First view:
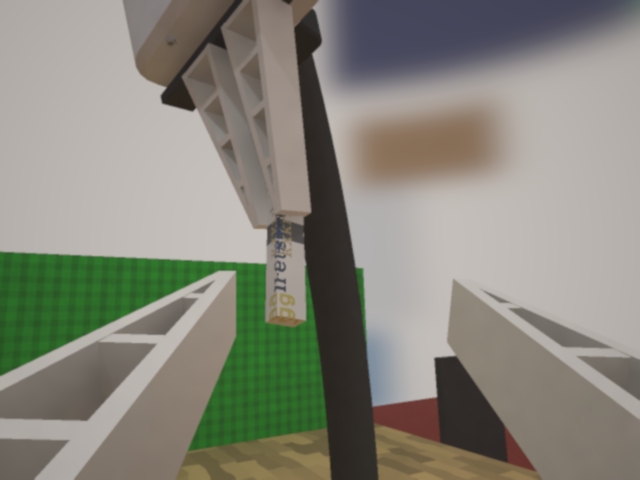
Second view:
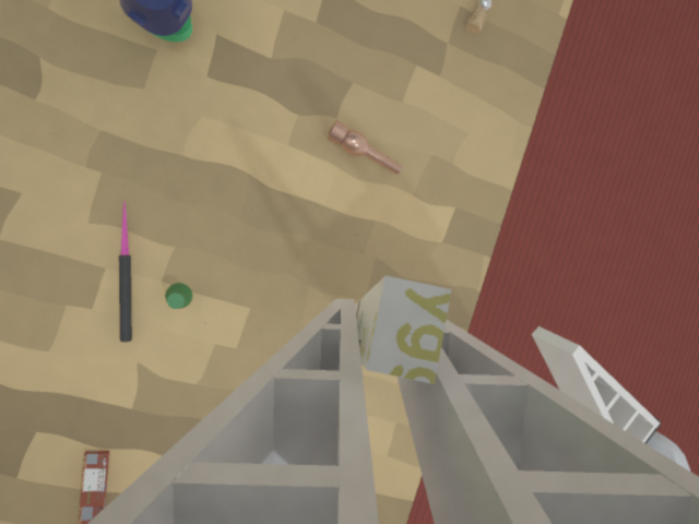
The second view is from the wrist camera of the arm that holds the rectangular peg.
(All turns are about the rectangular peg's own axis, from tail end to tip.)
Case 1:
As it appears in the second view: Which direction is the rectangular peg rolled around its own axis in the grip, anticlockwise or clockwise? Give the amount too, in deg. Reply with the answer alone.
clockwise, 10 degrees
